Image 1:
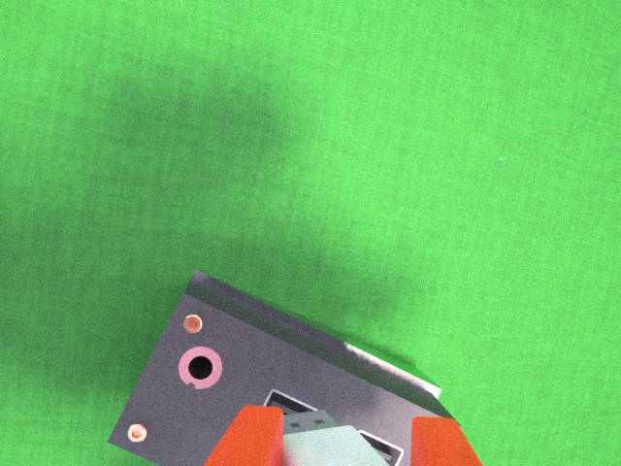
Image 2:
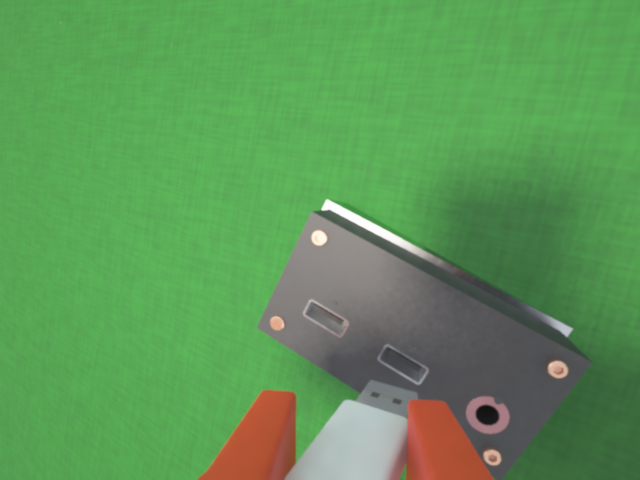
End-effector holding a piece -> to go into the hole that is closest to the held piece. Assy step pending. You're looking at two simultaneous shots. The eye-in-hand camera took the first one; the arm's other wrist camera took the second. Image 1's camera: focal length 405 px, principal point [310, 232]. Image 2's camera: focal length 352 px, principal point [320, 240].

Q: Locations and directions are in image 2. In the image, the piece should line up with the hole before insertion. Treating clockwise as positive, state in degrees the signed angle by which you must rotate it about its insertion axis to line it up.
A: +26°
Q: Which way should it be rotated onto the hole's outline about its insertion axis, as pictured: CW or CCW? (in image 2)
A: CW
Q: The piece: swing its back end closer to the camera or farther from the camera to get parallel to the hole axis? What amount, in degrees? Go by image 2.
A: closer, 5°
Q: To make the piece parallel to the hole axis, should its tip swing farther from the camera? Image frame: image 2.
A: yes
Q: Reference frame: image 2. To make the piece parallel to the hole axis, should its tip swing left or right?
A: left
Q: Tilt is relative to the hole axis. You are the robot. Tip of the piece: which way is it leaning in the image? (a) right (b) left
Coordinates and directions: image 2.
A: a
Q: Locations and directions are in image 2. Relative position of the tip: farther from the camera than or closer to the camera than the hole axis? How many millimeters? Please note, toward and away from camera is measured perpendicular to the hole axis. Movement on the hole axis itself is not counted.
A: farther, 3 mm
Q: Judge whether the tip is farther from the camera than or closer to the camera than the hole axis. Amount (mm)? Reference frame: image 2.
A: farther, 3 mm
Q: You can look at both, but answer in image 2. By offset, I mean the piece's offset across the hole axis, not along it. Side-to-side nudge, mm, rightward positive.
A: 1 mm
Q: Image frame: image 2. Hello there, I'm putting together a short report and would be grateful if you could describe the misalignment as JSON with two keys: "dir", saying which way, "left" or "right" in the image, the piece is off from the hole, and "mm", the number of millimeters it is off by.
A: {"dir": "left", "mm": 1}
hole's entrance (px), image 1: [290, 409]
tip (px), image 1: [299, 422]
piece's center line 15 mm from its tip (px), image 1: [322, 456]
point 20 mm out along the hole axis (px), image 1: [293, 456]
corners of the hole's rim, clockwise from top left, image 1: [273, 390], [316, 411], [308, 428], [264, 408]
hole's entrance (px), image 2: [402, 364]
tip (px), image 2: [393, 393]
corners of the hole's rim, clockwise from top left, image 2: [386, 345], [427, 369], [418, 383], [378, 359]
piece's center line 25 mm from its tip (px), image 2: [352, 465]
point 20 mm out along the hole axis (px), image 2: [398, 405]
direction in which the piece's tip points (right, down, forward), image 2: [0.49, -0.17, 0.86]
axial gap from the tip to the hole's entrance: 11 mm
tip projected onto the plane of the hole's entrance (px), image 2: [396, 371]
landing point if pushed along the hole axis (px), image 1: [297, 400]
